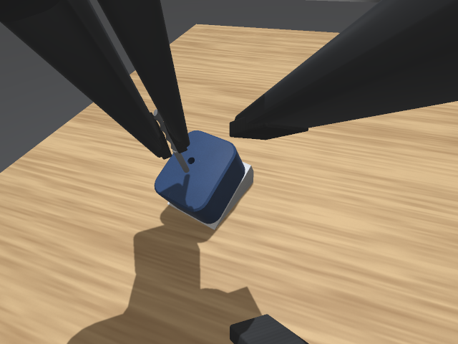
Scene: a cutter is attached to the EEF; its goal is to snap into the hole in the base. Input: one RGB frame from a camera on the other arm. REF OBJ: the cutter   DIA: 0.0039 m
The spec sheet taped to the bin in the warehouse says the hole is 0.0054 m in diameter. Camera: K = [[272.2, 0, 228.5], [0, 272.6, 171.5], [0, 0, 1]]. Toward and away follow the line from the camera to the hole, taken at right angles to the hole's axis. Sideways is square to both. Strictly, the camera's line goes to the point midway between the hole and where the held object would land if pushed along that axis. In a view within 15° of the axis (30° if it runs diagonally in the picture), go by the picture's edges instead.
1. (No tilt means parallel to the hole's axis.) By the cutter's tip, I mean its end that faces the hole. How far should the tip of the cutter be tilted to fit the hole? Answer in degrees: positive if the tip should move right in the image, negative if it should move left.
+7°

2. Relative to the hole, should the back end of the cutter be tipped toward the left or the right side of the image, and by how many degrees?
Toward the left side, 7 degrees

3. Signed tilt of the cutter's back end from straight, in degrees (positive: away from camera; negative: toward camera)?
-8°

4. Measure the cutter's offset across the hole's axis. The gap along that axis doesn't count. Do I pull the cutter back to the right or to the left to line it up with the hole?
right

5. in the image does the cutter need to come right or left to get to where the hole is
right

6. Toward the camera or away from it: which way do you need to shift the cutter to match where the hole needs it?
Away

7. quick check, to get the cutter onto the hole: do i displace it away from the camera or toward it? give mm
away from the camera, 6.7 mm

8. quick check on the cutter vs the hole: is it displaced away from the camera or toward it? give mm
toward the camera, 6.7 mm
